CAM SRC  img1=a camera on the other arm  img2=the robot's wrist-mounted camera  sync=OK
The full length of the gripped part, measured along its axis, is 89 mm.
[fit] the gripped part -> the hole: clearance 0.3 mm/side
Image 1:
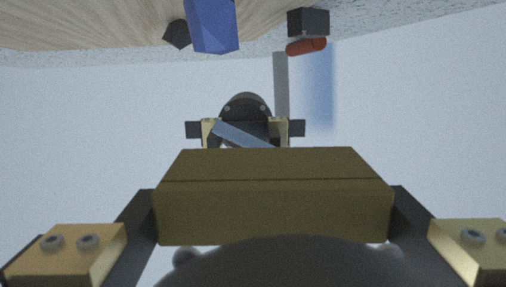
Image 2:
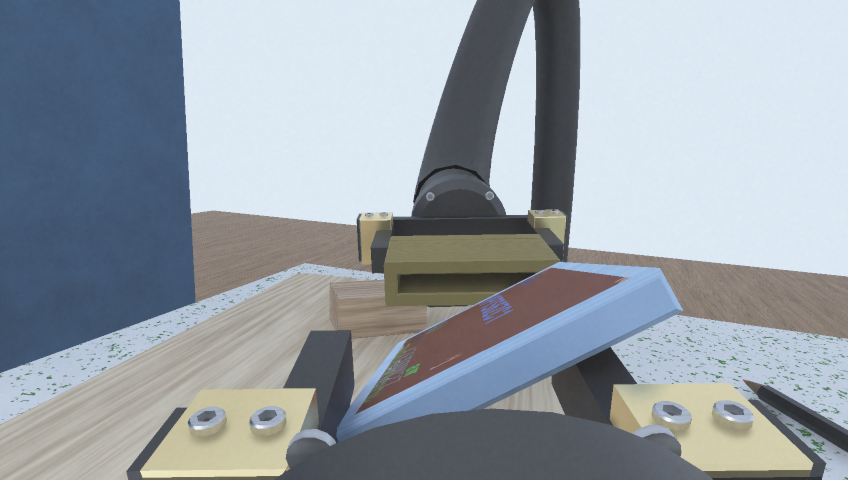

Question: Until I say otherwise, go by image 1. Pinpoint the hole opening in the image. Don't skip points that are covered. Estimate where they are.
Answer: [266, 168]
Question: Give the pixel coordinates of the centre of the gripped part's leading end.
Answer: [263, 148]
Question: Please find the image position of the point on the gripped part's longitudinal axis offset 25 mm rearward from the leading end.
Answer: [259, 148]
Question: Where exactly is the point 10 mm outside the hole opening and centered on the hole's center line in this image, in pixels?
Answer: [265, 160]
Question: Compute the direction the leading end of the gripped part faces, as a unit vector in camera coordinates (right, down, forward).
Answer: [0.07, 0.00, -1.00]
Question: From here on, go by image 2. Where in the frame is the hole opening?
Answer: [472, 283]
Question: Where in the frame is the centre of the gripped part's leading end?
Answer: [482, 313]
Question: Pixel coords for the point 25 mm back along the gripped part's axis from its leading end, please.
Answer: [485, 322]
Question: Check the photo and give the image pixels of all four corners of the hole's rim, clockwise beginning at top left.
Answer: [397, 274], [547, 272], [546, 291], [398, 293]
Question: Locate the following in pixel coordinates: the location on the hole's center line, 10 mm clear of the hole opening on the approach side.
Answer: [474, 292]
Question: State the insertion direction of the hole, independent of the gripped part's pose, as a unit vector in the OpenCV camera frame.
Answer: [0.00, -0.29, 0.96]
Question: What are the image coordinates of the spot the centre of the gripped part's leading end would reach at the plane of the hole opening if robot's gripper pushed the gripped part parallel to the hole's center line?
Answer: [472, 274]
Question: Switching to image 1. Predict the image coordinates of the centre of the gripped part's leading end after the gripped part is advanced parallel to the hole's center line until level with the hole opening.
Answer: [266, 176]
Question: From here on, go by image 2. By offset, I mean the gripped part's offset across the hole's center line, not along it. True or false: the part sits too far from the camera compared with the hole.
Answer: False
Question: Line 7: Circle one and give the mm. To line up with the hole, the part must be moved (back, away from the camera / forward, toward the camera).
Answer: Back, away from the camera, 4.0 mm
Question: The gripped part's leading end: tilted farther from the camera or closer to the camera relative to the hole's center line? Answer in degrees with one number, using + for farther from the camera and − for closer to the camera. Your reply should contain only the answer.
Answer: 19.4
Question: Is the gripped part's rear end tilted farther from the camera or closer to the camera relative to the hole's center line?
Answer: closer
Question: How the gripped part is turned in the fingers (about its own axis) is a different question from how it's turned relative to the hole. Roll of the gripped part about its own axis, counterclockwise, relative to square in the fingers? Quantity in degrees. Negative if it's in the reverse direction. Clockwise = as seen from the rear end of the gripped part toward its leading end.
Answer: 26.3
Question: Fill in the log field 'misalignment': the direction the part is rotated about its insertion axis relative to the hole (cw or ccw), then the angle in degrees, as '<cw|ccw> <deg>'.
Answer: ccw 27.0
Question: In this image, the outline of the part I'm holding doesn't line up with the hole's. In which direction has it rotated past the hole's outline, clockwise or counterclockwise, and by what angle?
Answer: Counterclockwise, 27.0°.
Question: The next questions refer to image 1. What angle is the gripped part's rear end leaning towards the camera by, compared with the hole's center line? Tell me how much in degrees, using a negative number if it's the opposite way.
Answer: -18.5
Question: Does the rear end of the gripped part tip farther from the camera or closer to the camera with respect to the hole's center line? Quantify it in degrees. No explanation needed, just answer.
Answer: 18.5 degrees farther
